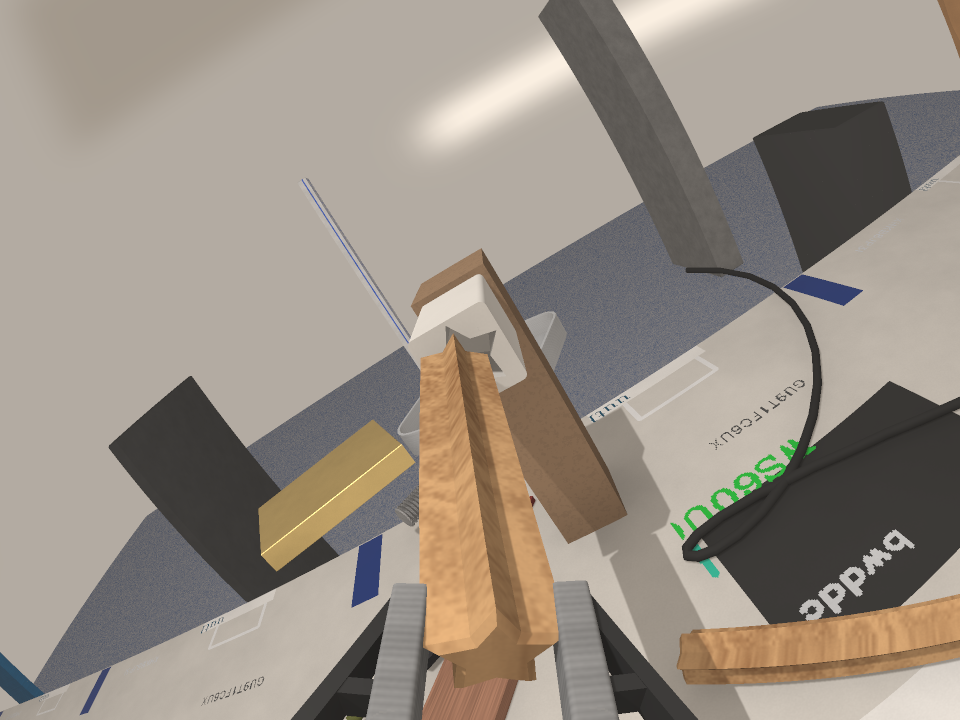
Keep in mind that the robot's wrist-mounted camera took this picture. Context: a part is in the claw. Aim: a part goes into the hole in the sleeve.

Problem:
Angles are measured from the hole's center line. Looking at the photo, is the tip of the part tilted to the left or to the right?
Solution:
To the left.

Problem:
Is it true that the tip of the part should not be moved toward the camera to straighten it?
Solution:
Yes

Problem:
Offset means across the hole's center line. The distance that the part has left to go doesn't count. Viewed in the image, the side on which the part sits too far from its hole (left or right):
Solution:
Left

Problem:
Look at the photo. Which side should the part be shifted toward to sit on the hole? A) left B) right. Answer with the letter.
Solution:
B

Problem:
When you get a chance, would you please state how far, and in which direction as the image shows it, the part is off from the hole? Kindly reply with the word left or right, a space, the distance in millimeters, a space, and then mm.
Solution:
left 4.0 mm
